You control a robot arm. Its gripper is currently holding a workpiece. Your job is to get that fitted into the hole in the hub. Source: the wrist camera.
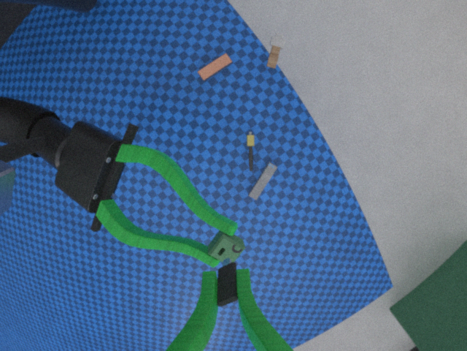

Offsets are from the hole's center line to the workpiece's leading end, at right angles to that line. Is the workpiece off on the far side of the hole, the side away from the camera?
No
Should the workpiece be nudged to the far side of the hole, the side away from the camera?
Yes
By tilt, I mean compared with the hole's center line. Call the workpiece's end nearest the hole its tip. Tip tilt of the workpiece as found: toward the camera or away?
As found, the tip is tilted 14° toward the camera.
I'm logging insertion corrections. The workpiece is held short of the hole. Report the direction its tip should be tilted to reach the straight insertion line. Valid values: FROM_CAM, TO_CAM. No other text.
FROM_CAM
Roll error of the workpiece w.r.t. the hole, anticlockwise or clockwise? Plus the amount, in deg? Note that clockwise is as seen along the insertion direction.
Hard to tell from this view: somewhere between 41° clockwise and 7° clockwise. I'd look again from closer, or from another side.
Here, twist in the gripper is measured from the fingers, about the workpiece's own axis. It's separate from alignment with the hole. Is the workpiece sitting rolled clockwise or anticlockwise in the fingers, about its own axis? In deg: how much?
Unclear from this view: somewhere between 9° anticlockwise and 44° anticlockwise. I'd look again from closer, or from another side.
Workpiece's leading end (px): (226, 259)
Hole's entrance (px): (221, 251)
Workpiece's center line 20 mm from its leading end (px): (227, 282)
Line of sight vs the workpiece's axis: 43°
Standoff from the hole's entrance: 18.2 mm
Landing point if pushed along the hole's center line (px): (225, 247)
